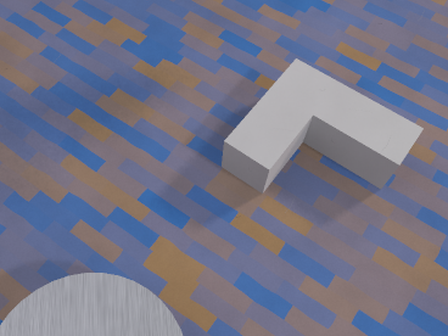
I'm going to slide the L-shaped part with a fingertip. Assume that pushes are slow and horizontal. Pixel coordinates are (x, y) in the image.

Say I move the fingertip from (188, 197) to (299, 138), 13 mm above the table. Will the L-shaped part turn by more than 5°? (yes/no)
no
